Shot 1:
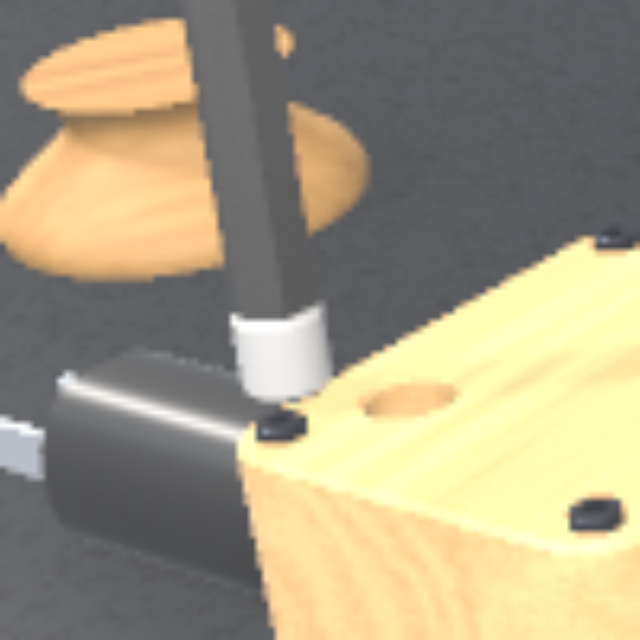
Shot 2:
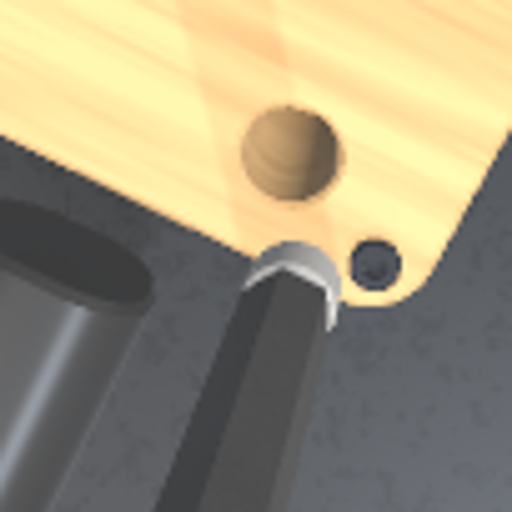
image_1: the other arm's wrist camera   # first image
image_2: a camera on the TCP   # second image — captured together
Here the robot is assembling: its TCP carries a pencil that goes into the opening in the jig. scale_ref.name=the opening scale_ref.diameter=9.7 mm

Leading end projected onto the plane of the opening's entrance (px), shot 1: (291, 399)
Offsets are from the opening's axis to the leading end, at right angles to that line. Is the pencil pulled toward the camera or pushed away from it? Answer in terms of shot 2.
pushed
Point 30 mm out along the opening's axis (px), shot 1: (359, 117)
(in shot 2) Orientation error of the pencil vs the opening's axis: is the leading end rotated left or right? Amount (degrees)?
Right, 1.8°
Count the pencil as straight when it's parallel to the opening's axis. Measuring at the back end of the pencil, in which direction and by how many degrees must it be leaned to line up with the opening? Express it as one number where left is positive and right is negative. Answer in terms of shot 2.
-1.8°
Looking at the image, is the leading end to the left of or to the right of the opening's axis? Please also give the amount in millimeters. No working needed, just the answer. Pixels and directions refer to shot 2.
Right, 3.5 mm
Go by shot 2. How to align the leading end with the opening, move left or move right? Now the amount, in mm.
Left, 3.5 mm
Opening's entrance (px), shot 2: (290, 156)
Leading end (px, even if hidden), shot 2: (295, 282)
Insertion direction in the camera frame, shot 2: [0.00, -0.30, 0.95]
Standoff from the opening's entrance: 1.2 mm
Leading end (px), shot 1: (289, 389)
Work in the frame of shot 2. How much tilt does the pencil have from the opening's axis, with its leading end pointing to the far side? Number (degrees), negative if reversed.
1.0
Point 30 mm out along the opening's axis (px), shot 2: (263, 253)
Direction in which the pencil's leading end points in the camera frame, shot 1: [0.09, 0.88, 0.47]
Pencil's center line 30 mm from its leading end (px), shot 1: (243, 109)
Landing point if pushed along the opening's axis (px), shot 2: (296, 278)
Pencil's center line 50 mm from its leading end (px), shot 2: (228, 491)
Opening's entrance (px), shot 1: (410, 395)
